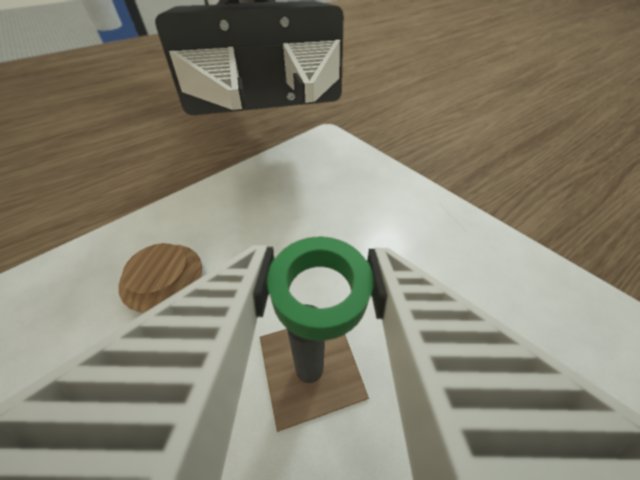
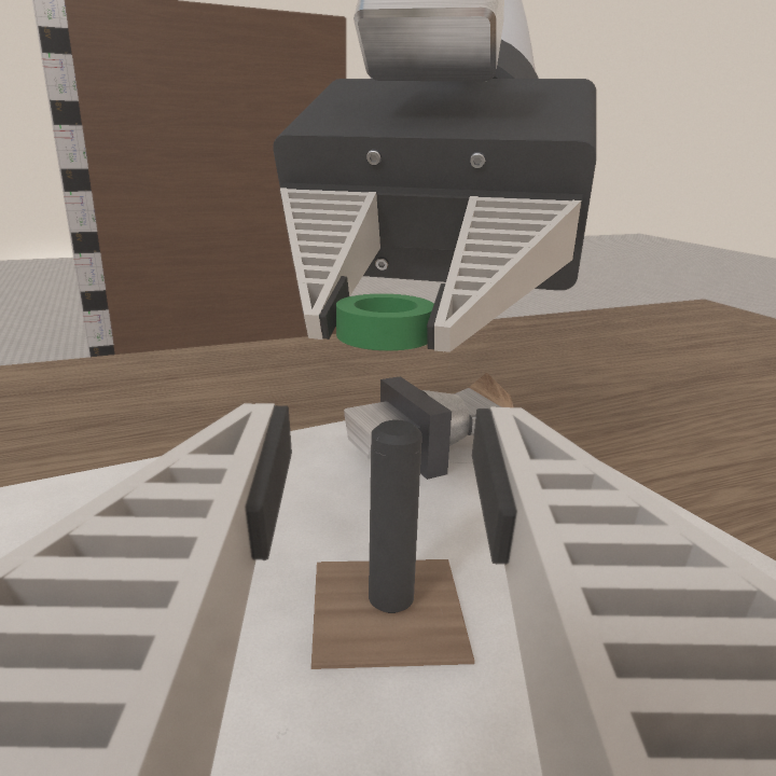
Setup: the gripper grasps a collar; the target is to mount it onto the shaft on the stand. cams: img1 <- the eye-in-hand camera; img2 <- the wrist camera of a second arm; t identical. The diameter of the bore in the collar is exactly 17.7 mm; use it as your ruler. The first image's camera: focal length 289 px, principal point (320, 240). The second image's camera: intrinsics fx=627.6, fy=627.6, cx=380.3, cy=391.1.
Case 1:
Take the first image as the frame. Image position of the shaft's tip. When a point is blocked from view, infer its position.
(306, 320)
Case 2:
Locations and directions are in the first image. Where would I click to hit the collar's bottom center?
(320, 293)
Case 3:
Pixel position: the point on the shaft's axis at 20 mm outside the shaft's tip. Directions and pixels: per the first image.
(304, 293)
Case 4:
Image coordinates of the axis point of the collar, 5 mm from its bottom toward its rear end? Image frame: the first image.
(320, 284)
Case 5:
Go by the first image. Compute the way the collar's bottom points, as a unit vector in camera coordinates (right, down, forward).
[-0.01, 0.63, 0.78]
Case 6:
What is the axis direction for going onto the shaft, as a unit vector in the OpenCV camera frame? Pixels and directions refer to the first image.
[-0.01, 0.63, 0.78]
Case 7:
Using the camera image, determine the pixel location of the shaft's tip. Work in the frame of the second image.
(396, 427)
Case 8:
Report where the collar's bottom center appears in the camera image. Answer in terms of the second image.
(385, 336)
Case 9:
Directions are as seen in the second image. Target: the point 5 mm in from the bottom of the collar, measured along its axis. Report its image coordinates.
(385, 318)
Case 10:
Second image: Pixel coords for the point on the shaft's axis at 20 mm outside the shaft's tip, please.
(398, 362)
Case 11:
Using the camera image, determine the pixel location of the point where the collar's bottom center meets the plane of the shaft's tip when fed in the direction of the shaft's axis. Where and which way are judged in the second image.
(383, 421)
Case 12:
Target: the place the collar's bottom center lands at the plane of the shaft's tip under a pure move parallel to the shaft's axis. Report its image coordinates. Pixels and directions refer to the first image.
(319, 329)
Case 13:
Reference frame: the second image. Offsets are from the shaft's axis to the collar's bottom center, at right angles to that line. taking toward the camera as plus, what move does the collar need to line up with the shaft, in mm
+4.2 mm
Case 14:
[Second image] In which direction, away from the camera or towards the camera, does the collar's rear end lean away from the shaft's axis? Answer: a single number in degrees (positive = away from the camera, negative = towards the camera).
0
